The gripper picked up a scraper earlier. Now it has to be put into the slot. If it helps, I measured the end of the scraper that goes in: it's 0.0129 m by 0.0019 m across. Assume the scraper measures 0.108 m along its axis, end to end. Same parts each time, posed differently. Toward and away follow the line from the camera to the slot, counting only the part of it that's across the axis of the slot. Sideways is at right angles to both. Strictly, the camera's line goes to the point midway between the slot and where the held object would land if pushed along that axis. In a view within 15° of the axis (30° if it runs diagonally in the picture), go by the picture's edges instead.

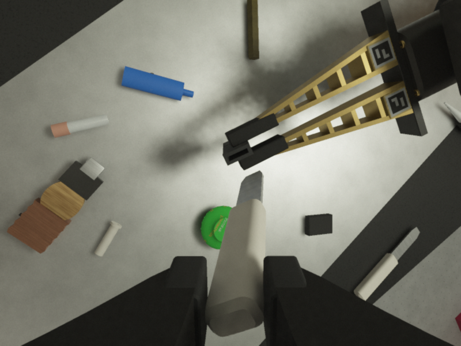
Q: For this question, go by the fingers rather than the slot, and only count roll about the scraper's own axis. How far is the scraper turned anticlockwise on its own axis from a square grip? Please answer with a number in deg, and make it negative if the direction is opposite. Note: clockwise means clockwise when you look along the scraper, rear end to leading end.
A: 28
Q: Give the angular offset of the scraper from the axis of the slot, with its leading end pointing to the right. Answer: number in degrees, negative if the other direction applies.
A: 7
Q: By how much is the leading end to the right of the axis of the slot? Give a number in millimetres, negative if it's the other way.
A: 7
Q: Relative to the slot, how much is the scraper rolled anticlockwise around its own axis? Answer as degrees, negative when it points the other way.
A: 3
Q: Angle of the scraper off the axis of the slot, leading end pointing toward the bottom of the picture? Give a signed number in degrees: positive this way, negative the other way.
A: -5
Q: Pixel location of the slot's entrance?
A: [238, 154]
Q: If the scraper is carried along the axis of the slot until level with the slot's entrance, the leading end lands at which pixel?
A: [249, 162]
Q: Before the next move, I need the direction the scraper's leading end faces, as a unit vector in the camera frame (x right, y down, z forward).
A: [0.11, -0.34, 0.93]

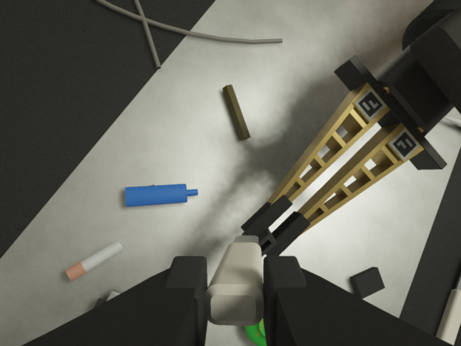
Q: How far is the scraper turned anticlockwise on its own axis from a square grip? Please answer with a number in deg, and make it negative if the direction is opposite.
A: 0
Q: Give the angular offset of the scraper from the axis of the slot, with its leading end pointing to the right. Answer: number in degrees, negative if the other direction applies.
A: 4
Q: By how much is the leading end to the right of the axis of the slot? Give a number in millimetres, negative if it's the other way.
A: -6
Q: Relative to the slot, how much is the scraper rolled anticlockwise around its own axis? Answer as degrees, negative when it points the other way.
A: -42
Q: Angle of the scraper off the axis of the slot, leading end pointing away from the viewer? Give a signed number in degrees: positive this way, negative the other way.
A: 8
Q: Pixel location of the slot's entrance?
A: [261, 249]
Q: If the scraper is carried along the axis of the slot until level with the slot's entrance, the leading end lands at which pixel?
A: [246, 233]
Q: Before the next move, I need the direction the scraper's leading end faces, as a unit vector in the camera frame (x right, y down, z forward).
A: [0.09, 0.04, 1.00]

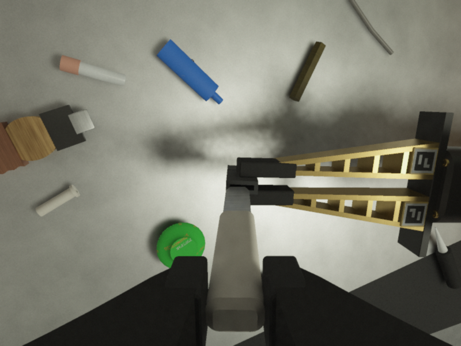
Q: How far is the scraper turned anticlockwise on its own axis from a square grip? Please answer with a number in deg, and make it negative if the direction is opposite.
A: 0
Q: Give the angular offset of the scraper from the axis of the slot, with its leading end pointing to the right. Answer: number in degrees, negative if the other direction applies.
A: 1
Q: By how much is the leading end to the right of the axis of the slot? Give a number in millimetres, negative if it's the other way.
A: -3
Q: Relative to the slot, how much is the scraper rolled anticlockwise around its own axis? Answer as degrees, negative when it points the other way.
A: 3
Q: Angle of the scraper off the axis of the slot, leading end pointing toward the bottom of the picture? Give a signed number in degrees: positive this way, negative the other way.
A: -3
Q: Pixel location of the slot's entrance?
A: [241, 187]
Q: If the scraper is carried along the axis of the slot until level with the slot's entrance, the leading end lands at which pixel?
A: [237, 187]
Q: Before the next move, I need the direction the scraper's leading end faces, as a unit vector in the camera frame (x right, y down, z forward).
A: [0.03, -0.26, 0.96]

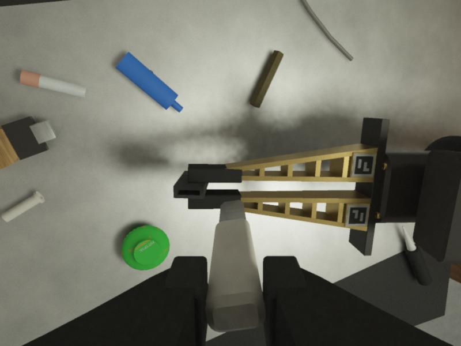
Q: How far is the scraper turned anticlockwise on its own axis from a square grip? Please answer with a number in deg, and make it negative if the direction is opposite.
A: 8
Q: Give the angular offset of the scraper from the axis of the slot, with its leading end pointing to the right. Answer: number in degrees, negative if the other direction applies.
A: 0
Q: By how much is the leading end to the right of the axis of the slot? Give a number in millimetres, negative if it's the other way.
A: 27
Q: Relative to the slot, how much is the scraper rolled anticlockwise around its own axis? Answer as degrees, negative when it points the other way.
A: 10
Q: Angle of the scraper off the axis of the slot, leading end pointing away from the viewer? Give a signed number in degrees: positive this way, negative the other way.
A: 2
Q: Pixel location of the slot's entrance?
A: [188, 192]
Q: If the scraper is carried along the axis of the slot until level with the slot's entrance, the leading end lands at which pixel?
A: [232, 195]
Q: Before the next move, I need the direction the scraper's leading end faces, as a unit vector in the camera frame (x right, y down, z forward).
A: [0.00, -0.18, 0.98]

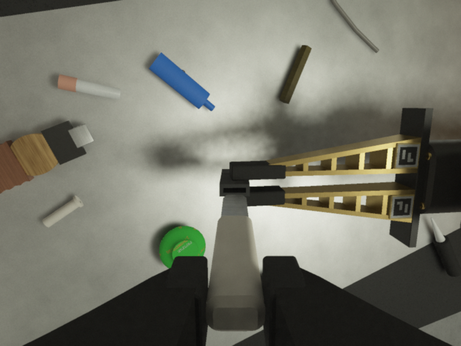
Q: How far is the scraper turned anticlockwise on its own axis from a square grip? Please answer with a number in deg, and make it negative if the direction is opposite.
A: 0
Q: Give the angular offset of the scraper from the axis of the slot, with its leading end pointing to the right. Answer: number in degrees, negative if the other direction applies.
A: 0
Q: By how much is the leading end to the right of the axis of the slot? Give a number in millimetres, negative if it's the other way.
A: 0
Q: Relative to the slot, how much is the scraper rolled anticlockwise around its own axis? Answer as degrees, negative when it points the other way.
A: 0
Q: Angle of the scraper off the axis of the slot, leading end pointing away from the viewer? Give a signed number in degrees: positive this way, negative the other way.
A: 0
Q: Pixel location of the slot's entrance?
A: [234, 190]
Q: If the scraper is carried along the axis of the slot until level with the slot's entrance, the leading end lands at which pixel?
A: [234, 190]
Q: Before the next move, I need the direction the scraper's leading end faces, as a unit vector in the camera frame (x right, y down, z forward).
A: [0.01, -0.21, 0.98]

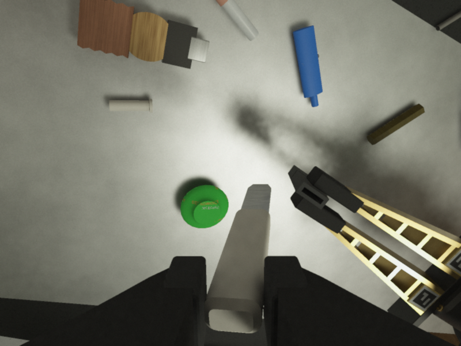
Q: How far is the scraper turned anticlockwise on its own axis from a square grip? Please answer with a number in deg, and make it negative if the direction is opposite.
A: 2
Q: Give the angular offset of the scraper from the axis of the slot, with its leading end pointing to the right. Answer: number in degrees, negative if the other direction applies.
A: 6
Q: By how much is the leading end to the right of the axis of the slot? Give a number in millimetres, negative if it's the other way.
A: -26
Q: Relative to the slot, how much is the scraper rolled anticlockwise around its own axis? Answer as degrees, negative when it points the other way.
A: 37
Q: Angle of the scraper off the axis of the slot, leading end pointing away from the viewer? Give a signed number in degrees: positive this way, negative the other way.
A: 0
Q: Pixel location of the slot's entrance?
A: [312, 195]
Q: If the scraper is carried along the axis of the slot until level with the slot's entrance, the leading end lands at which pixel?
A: [260, 181]
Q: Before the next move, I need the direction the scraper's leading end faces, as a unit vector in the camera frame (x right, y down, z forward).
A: [0.16, -0.28, 0.95]

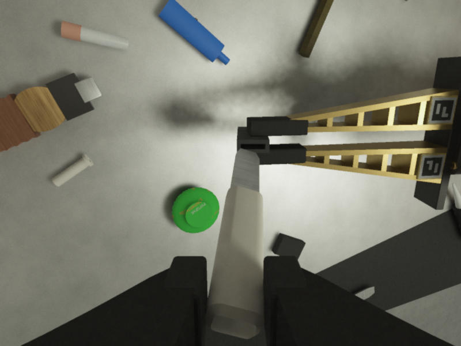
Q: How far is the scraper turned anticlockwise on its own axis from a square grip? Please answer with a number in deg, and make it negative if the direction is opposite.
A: -16
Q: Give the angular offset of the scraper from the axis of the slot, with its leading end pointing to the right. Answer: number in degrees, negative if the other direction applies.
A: 3
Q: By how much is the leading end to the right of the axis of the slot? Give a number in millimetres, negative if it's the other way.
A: -3
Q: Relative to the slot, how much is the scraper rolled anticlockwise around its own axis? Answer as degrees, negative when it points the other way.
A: -17
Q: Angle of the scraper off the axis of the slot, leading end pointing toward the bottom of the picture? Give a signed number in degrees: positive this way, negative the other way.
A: -11
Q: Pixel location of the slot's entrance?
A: [253, 146]
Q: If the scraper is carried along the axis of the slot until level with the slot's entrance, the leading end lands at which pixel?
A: [247, 147]
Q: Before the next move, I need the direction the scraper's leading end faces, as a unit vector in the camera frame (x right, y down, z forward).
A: [0.08, -0.47, 0.88]

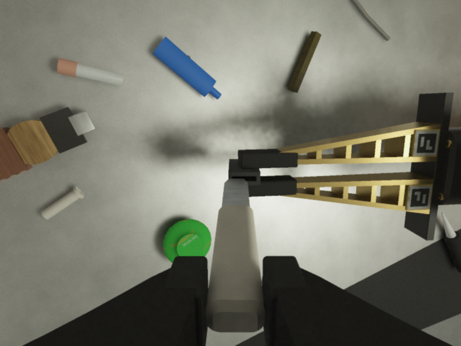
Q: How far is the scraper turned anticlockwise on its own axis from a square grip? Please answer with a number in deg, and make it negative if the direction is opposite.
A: 0
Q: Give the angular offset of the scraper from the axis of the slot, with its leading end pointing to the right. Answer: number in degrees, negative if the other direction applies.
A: 0
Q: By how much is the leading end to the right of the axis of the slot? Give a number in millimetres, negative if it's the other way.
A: -5
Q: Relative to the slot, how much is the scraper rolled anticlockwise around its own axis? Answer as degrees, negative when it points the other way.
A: 0
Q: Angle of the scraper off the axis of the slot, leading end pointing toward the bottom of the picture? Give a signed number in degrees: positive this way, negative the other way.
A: -6
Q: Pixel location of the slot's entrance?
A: [244, 178]
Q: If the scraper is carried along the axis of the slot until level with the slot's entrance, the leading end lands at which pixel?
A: [235, 178]
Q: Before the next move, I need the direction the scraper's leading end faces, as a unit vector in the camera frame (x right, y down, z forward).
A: [0.02, -0.31, 0.95]
